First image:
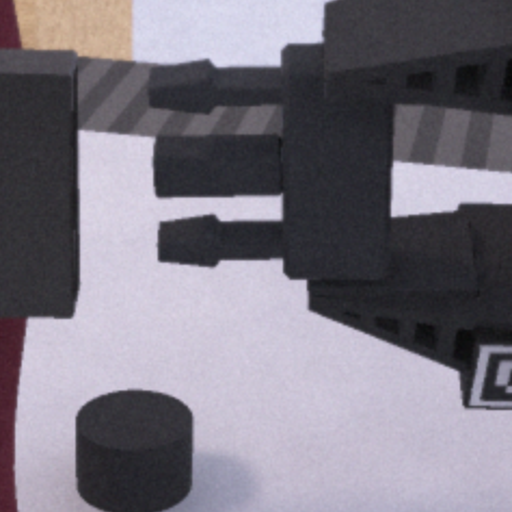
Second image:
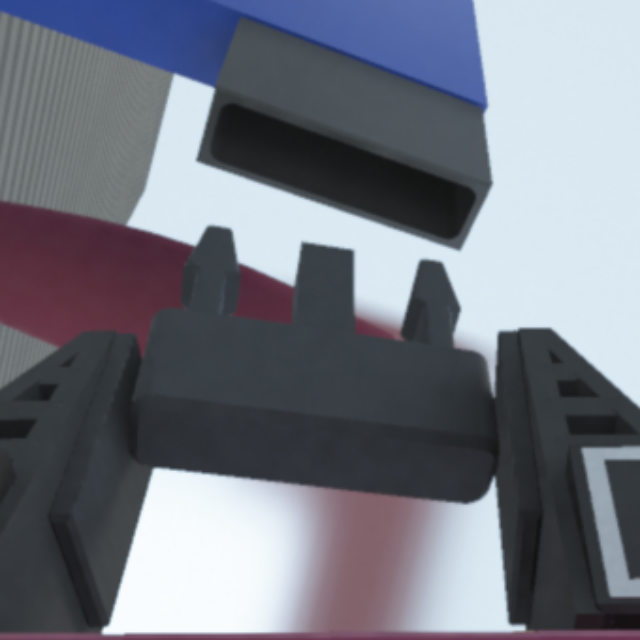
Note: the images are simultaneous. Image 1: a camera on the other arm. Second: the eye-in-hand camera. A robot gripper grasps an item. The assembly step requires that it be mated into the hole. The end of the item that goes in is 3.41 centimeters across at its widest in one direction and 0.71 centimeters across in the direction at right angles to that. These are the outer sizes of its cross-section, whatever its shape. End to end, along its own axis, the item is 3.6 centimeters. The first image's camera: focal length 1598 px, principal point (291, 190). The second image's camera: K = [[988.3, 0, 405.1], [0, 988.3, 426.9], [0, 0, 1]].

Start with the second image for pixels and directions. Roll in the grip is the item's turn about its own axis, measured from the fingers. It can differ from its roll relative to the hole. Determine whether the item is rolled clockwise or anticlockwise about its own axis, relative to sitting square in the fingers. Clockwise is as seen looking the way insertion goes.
Clockwise
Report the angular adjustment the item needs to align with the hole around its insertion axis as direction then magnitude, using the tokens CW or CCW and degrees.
CW 9
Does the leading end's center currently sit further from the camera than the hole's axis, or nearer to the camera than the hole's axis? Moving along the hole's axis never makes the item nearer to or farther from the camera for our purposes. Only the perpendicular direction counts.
Further
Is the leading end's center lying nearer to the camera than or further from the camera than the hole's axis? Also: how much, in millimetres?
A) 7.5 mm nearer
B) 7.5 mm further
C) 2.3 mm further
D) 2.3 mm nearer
B
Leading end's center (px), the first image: (154, 166)
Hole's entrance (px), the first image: (76, 185)
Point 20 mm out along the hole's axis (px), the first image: (211, 188)
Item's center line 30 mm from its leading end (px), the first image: (350, 163)
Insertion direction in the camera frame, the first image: [-1.00, -0.02, -0.05]
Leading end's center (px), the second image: (323, 266)
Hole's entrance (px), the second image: (345, 174)
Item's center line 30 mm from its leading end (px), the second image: (319, 419)
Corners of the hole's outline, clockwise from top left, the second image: (222, 98), (480, 191), (455, 243), (206, 157)
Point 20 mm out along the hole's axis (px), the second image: (336, 254)
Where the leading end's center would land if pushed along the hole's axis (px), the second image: (329, 222)
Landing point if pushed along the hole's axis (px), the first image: (80, 165)
